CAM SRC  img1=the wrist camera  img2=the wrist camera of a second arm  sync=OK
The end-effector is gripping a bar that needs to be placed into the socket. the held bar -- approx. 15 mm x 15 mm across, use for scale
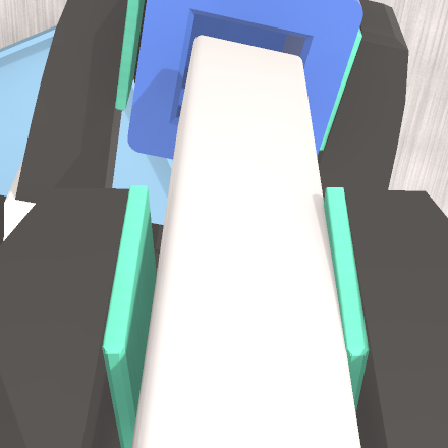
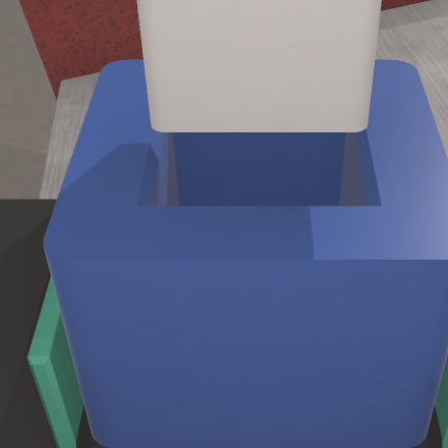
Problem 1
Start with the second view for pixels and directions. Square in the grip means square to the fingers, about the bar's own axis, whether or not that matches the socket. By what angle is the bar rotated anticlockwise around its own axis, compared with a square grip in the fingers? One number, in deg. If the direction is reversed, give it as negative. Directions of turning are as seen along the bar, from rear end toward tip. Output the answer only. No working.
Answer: -12
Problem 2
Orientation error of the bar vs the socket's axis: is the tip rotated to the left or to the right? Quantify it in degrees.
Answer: 0°
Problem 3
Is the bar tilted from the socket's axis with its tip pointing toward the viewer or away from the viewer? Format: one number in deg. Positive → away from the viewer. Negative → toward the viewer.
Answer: 0
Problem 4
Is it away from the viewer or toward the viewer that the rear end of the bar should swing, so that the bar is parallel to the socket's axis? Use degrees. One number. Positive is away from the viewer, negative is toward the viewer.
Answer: 0
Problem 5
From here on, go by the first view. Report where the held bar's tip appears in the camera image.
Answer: (238, 97)
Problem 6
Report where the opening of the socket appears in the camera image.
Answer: (238, 81)
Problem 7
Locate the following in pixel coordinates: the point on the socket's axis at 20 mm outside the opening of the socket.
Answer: (237, 148)
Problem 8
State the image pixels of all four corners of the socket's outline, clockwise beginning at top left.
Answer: (194, 15), (306, 40), (277, 140), (175, 119)
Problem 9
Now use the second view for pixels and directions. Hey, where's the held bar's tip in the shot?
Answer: (259, 80)
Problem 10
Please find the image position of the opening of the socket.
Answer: (259, 141)
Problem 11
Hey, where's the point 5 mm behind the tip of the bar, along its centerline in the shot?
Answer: (259, 14)
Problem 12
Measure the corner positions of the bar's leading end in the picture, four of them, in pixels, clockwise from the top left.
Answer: (168, 37), (349, 37), (369, 132), (149, 132)
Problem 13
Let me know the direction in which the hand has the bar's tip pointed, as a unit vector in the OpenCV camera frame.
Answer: [0.00, 0.73, 0.69]
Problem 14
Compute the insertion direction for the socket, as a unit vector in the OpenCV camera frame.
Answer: [0.00, 0.73, 0.68]
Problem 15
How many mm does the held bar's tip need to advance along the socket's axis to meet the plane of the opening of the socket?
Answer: 5 mm
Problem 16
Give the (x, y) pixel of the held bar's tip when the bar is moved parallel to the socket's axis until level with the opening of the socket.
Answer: (259, 141)
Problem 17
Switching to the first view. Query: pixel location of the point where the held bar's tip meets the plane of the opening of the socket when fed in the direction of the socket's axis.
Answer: (238, 81)
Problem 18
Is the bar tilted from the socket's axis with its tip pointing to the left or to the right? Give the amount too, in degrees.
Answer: 0°
